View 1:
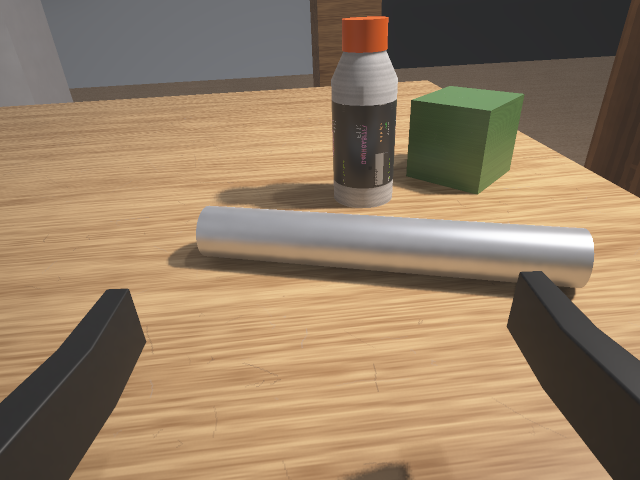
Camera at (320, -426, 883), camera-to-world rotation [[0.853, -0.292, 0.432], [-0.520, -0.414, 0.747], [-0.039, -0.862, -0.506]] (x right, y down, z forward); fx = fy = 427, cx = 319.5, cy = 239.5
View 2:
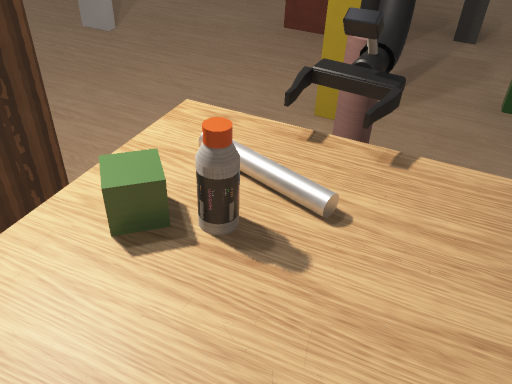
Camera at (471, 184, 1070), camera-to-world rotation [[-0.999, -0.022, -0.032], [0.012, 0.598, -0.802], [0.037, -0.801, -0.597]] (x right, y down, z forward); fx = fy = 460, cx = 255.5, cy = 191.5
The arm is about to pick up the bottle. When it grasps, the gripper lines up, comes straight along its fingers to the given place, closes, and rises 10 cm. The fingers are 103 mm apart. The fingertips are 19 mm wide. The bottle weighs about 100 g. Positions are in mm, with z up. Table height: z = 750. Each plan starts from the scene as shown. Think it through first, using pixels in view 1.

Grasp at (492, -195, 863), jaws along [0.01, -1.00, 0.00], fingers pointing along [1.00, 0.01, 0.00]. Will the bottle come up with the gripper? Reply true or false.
Open fingertips: (320, 23) and (427, 30)
Their height above the table: 113 mm
Way in: clear.
The fingers overlap it by 12 mm from their tips.
Width at the pads: 27 mm
Once gripped, the pads press on it about 10° from head-on.
Weight: about 100 g
Center of mass: (363, 126)
The pads can hold that.
Answer: true

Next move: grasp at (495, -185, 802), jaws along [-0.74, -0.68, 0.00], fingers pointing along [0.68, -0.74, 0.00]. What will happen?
Open fingertips: (342, 147) and (373, 106)
Their height above the table: 52 mm
Way in: clear.
The fingers overlap it by 18 mm from their tips.
Width at the pads: 41 mm
Once gripped, the pads press on it about 10° from head-on.
Weight: about 100 g
Center of mass: (363, 126)
The pads can hold that.
Answer: It's held firmly, and lifts cleanly.

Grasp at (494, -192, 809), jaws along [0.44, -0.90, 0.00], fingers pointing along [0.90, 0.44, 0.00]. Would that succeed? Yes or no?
Open fingertips: (300, 108) and (438, 124)
Their height above the table: 59 mm
Way in: clear.
The fingers overlap it by 21 mm from their tips.
Width at the pads: 42 mm
Once gripped, the pads press on it head-on.
Weight: about 100 g
Center of mass: (363, 126)
The pads can hold that.
Answer: Yes

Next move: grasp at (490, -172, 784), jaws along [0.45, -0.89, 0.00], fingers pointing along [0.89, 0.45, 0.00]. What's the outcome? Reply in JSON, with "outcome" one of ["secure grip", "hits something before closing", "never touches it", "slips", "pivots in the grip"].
Open fingertips: (286, 137) and (409, 156)
Their height above the table: 34 mm
Way in: a finger hits the solid steel rod at (333, 235).
Answer: {"outcome": "hits something before closing"}

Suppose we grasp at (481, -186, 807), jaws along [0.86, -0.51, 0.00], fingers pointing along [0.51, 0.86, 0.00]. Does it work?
Open fingertips: (266, 122) and (419, 115)
Their height above the table: 57 mm
Way in: clear.
The fingers overlap it by 20 mm from their tips.
Width at the pads: 42 mm
Once gripped, the pads press on it about 5° from head-on.
Weight: about 100 g
Center of mass: (363, 126)
The pads can hold that.
Answer: Yes

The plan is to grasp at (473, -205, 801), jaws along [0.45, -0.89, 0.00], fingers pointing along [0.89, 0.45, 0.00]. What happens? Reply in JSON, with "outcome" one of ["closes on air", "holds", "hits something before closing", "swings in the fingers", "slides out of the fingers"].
Open fingertips: (283, 128) and (427, 148)
Their height above the table: 51 mm
Way in: clear.
Between the pads: nothing. They close 4 mm short of it.
Answer: {"outcome": "closes on air"}

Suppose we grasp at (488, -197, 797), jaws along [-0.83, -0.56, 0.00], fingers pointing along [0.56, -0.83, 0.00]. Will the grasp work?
Open fingertips: (331, 162) and (384, 117)
Their height above the table: 47 mm
Way in: clear.
The fingers overlap it by 23 mm from their tips.
Width at the pads: 42 mm
Once gripped, the pads press on it head-on.
Weight: about 100 g
Center of mass: (363, 126)
The pads can hold that.
Answer: Yes

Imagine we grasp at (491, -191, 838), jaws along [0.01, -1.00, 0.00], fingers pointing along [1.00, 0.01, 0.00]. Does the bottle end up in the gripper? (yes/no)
Open fingertips: (317, 61) and (416, 80)
Their height above the table: 88 mm
Way in: clear.
The fingers overlap it by 18 mm from their tips.
Width at the pads: 41 mm
Once gripped, the pads press on it about 10° from head-on.
Weight: about 100 g
Center of mass: (363, 126)
The pads can hold that.
Answer: yes
